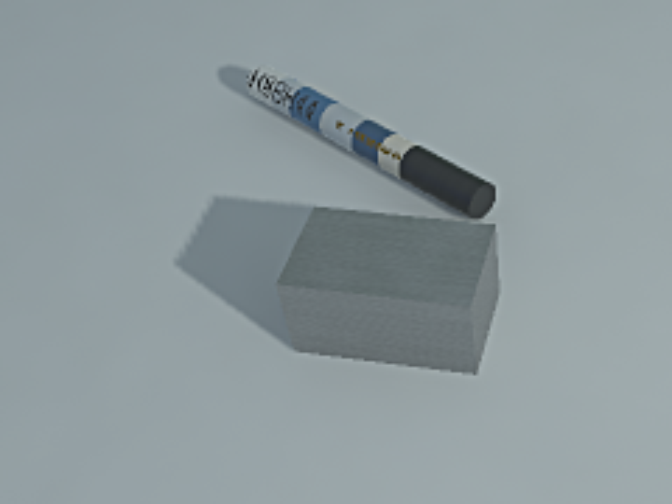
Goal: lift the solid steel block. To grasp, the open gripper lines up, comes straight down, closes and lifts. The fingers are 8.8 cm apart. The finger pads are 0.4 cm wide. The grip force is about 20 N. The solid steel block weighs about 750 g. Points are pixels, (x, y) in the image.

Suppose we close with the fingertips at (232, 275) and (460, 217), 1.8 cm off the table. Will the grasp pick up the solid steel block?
No.
